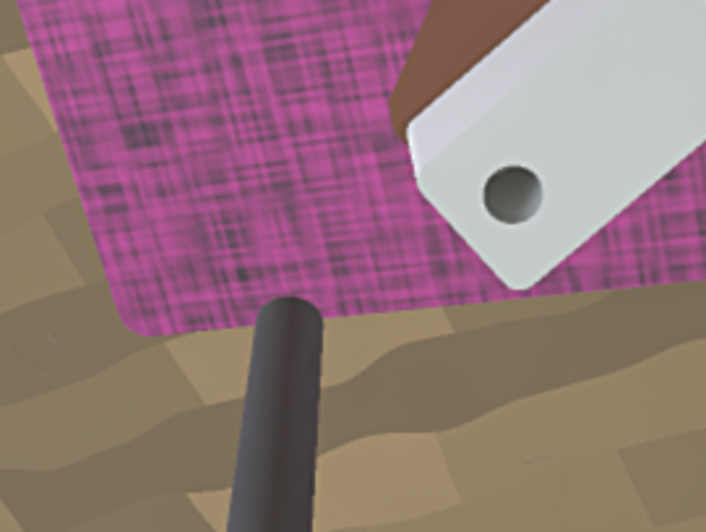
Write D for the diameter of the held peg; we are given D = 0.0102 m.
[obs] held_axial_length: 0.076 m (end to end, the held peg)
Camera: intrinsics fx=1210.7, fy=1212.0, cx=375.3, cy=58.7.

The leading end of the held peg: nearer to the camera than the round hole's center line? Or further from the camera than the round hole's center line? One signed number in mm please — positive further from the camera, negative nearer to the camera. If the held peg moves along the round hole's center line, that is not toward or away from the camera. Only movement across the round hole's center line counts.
2.9
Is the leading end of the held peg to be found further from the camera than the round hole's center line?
Yes
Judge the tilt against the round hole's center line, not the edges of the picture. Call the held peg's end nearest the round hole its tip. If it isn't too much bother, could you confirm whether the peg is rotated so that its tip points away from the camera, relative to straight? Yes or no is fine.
No
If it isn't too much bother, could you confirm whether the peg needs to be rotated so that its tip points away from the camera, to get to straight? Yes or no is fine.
Yes
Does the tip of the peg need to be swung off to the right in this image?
No.
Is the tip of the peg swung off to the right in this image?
Yes.
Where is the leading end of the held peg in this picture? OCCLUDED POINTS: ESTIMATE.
(289, 322)
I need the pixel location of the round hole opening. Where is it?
(513, 194)
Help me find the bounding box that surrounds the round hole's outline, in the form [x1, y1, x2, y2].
[482, 165, 543, 223]
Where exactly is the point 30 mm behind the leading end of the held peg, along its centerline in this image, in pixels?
(275, 467)
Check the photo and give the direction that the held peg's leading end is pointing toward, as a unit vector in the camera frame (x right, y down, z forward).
[-0.01, -0.41, 0.91]
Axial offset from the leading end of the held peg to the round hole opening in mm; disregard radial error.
35.4 mm
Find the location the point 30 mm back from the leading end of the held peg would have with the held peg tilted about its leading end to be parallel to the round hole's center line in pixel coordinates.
(278, 416)
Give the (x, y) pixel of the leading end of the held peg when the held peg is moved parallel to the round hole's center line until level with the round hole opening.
(299, 244)
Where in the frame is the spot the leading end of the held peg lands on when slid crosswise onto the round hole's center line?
(545, 263)
